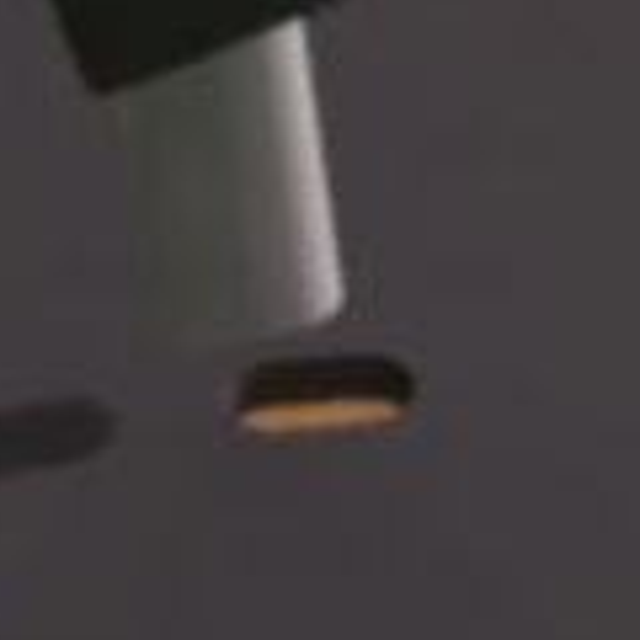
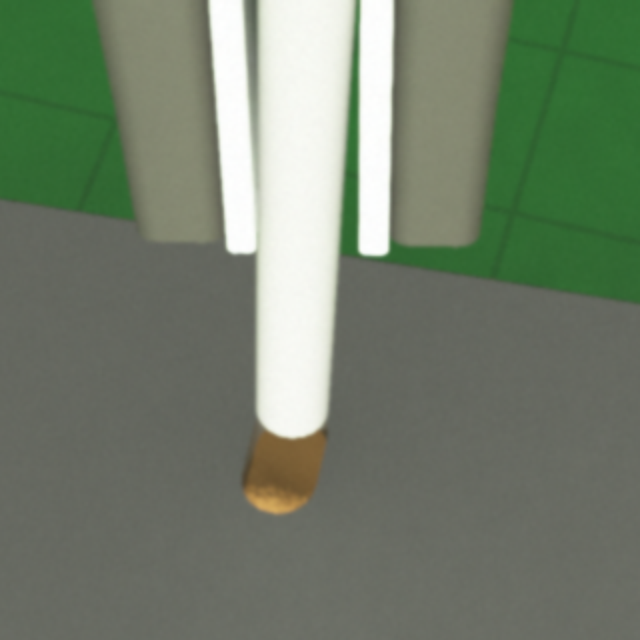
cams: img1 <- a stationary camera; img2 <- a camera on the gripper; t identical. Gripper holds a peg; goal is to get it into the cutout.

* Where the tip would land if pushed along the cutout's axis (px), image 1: [253, 394]
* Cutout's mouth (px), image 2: [284, 455]
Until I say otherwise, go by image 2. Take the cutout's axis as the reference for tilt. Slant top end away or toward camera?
toward
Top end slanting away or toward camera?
away
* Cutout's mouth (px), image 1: [318, 390]
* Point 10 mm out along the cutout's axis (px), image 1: [309, 222]
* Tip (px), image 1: [248, 310]
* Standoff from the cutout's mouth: 5.0 mm
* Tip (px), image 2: [293, 383]
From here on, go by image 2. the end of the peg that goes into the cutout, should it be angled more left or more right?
right
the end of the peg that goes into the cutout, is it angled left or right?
left
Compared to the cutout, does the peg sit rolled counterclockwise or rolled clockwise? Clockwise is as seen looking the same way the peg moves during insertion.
Counterclockwise
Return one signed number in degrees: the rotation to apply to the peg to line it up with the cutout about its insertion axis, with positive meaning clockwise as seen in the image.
10
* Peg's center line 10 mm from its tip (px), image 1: [221, 137]
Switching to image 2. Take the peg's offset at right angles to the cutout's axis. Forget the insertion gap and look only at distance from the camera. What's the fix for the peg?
Move it toward the camera.
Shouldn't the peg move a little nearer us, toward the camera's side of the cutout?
Yes
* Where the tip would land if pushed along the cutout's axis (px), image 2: [295, 419]
